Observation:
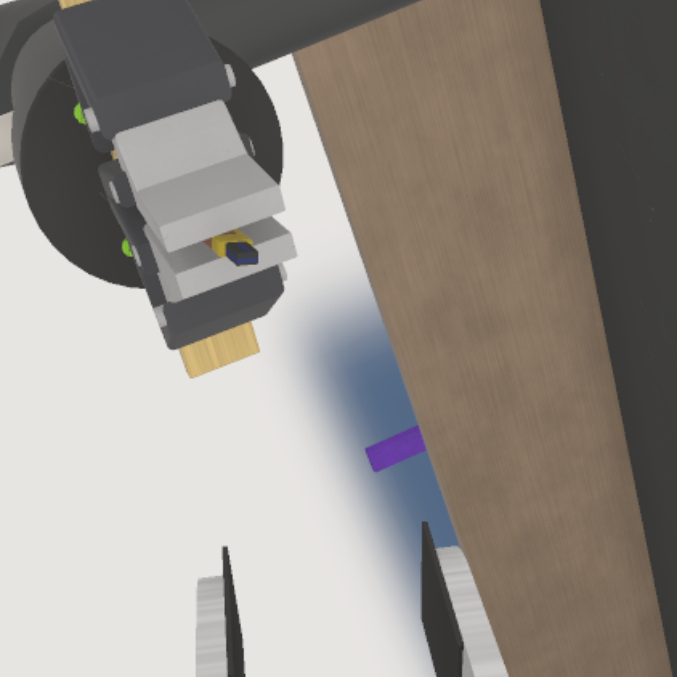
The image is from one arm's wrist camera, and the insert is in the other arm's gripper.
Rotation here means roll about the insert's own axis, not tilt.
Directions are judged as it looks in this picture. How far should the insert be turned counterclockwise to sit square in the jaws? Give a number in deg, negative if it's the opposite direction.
16.9
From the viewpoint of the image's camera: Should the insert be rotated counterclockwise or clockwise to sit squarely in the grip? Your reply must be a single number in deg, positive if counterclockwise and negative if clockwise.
16.9
